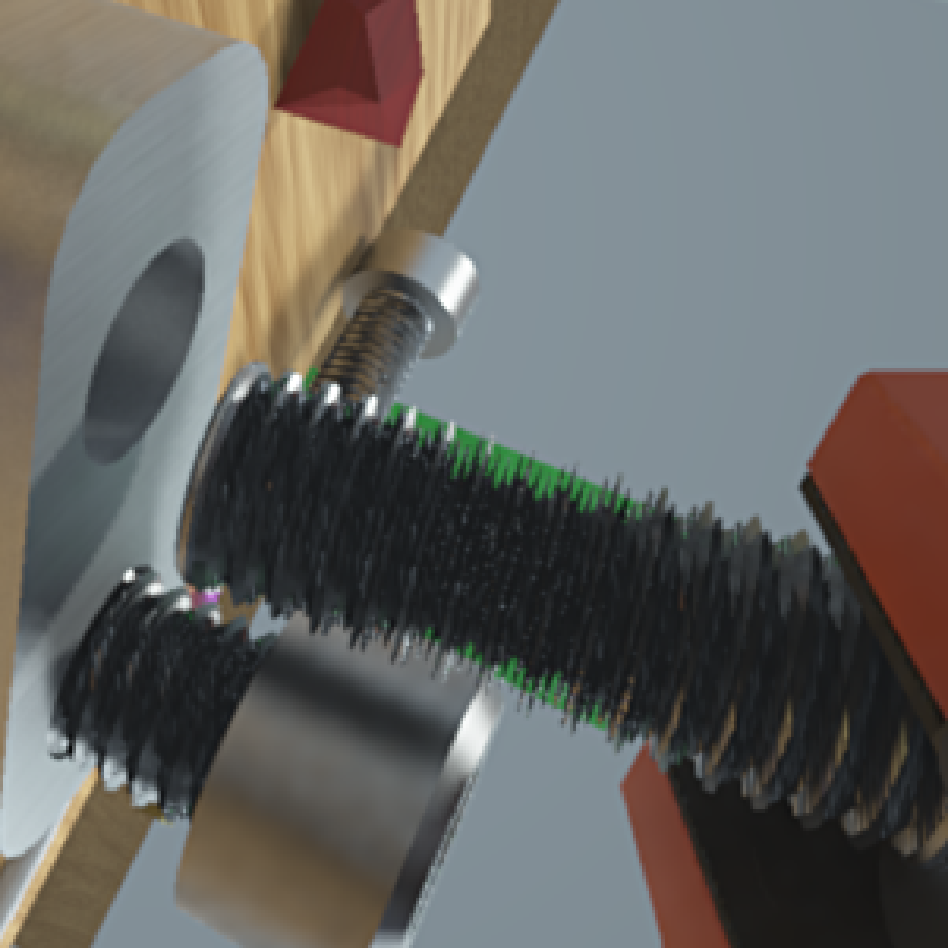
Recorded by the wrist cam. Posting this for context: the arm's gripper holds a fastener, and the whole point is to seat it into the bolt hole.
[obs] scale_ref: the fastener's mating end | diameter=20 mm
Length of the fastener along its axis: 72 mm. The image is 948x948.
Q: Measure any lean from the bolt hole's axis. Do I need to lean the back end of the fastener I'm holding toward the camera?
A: Yes.

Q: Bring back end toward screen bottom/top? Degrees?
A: Toward screen bottom, 5°

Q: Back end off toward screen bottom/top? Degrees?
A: Toward screen top, 5°

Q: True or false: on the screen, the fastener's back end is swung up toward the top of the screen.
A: True

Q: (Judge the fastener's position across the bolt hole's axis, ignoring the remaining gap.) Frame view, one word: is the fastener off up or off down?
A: down

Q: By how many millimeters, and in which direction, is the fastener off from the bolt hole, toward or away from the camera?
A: 4 mm away from the camera
